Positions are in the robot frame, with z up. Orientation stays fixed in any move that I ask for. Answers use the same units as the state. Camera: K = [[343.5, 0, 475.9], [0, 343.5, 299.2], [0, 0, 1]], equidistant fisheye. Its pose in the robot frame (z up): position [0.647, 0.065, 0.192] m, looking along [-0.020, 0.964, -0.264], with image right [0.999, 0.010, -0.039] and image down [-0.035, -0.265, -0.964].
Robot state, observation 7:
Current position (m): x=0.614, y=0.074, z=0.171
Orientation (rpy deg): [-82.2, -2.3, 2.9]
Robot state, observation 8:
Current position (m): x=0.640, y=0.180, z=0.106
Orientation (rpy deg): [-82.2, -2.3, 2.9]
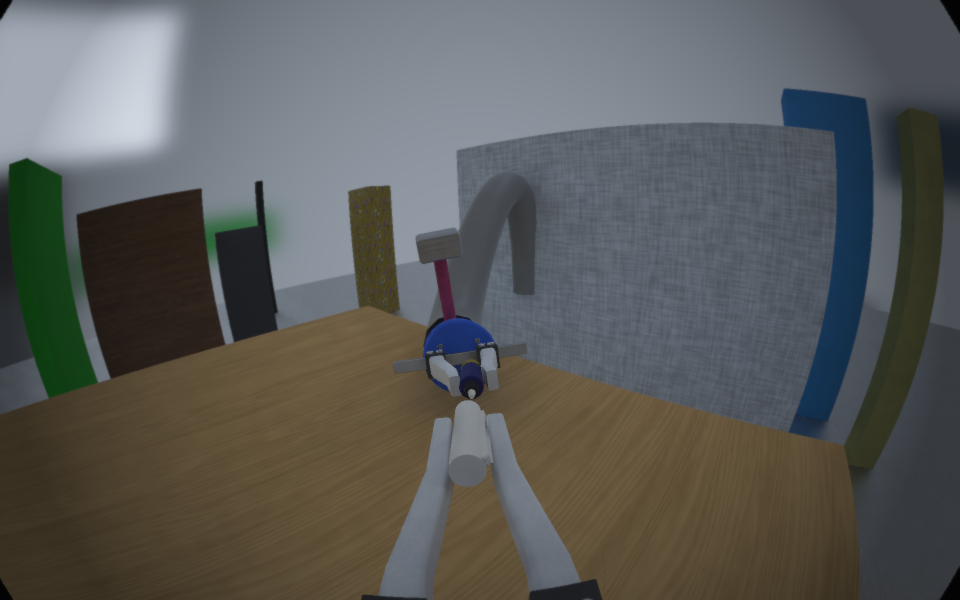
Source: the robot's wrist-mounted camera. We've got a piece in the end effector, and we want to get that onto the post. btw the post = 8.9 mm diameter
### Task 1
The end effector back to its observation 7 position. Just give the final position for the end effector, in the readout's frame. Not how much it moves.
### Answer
x=0.614, y=0.074, z=0.171
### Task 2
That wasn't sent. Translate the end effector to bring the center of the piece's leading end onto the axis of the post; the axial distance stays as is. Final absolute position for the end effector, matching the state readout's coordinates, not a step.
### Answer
x=0.642, y=0.180, z=0.105
